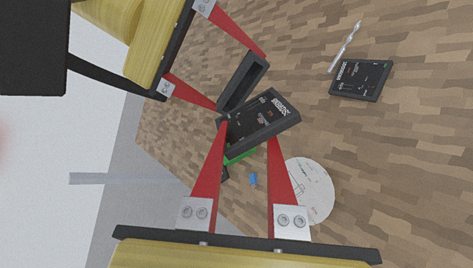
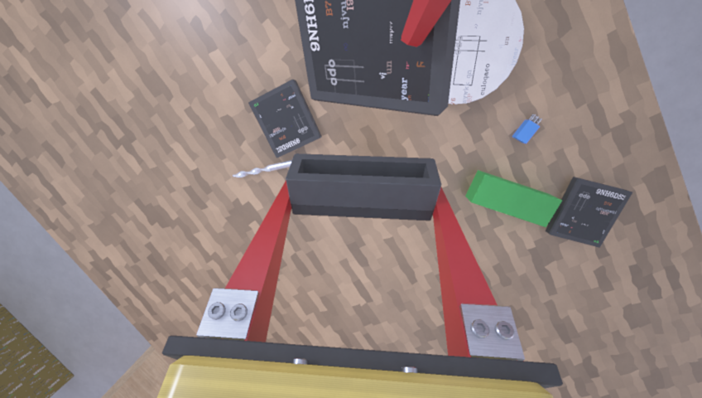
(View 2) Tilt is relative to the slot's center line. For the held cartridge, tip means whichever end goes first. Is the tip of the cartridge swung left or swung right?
It's swung right.

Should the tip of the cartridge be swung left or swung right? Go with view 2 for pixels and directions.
It should be swung left.

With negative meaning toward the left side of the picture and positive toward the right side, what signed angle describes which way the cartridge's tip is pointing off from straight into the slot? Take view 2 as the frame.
+6°

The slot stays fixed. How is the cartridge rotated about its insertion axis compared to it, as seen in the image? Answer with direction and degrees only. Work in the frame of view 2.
clockwise 30 degrees

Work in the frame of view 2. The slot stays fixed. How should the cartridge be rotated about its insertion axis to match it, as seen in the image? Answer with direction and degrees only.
counterclockwise 30 degrees

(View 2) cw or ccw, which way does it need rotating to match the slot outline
ccw

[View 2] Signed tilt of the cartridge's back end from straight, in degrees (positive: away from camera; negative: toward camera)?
+7°

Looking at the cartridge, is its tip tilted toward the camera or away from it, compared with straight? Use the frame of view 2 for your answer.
toward

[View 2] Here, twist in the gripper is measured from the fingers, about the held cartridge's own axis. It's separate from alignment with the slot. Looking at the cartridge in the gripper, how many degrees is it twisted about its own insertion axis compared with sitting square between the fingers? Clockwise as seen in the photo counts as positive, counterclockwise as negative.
-28°

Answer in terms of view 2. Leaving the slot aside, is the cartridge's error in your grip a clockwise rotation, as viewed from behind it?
No

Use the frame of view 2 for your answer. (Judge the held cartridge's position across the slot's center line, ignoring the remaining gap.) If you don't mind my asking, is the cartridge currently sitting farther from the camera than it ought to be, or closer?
farther

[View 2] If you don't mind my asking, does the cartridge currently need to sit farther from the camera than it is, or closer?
closer

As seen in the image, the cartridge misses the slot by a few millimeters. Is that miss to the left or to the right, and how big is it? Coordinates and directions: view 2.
To the right, 2.8 mm

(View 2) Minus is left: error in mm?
2.8 mm

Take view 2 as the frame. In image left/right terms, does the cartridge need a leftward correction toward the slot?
Yes
